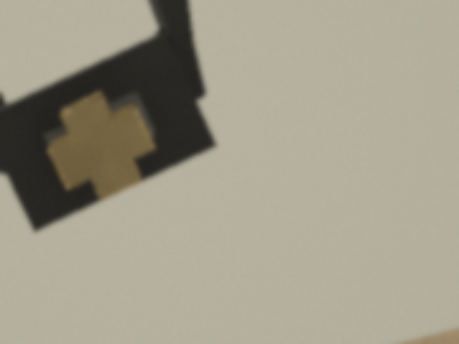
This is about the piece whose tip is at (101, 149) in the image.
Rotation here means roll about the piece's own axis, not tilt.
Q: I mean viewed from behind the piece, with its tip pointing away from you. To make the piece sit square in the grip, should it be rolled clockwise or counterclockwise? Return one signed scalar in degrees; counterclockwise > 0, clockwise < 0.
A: 4
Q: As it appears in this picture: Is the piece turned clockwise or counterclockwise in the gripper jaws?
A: counterclockwise
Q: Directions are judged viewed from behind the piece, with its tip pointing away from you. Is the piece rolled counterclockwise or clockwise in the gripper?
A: clockwise
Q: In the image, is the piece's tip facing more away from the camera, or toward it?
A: toward
